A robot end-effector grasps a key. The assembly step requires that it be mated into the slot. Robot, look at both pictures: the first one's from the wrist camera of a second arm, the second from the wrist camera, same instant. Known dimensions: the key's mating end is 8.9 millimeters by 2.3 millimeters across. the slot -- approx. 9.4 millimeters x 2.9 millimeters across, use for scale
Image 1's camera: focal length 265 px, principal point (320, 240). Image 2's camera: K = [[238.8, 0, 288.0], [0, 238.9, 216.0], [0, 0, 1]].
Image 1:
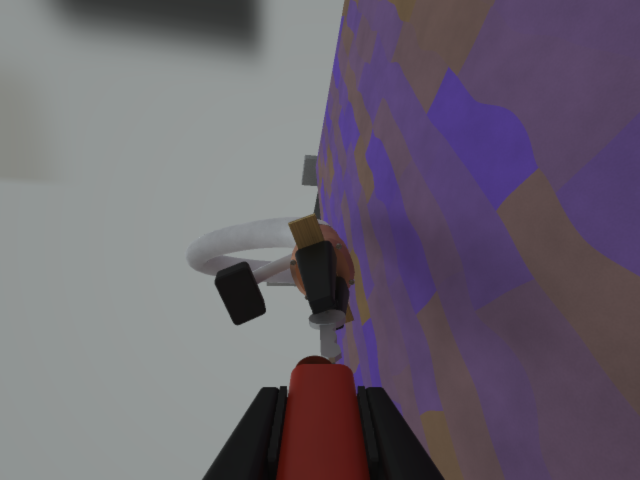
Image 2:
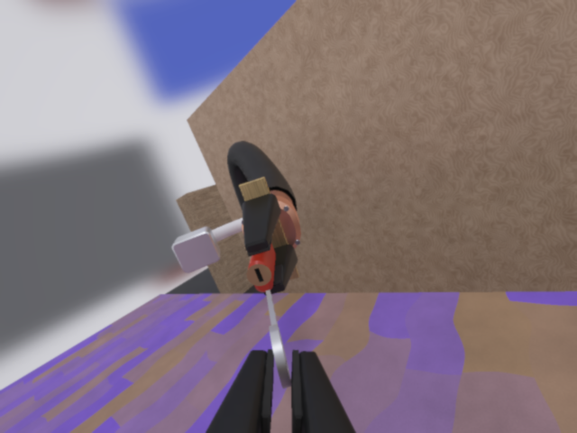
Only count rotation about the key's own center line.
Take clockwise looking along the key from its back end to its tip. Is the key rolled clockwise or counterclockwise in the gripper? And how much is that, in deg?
14 deg counterclockwise
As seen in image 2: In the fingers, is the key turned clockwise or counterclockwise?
Counterclockwise
